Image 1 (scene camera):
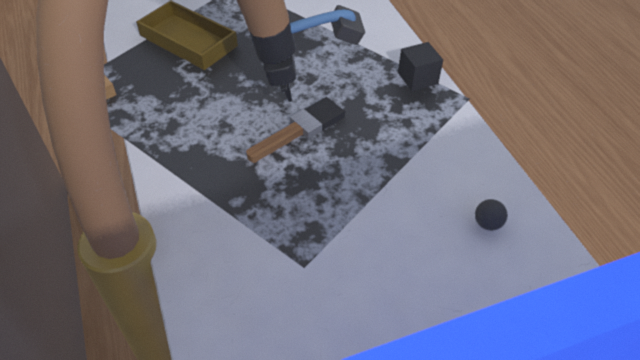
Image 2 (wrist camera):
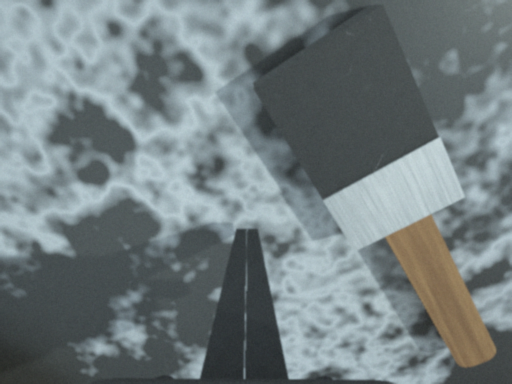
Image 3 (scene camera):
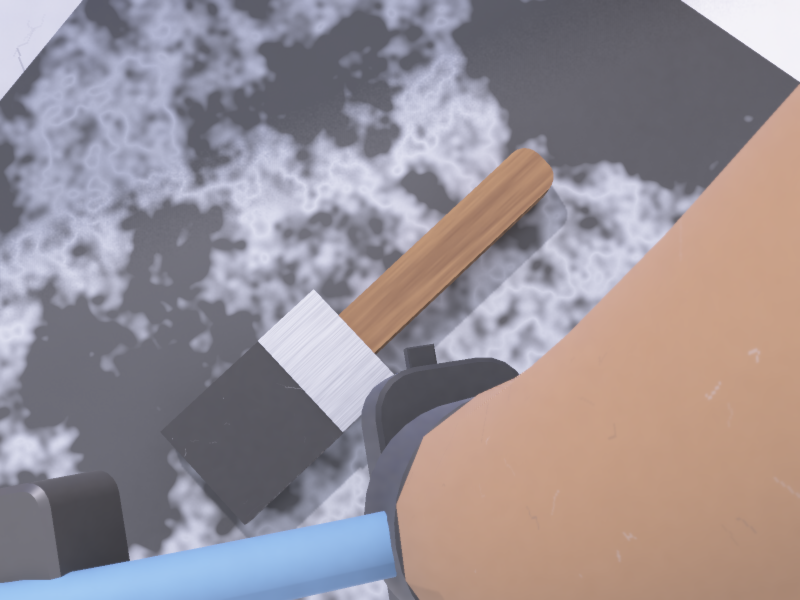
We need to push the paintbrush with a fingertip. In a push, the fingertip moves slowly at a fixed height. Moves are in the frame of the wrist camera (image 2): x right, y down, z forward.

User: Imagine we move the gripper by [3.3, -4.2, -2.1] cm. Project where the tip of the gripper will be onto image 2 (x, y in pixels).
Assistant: [347, 110]

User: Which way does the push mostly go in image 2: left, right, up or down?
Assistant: up

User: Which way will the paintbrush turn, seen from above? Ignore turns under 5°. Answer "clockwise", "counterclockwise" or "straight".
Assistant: clockwise
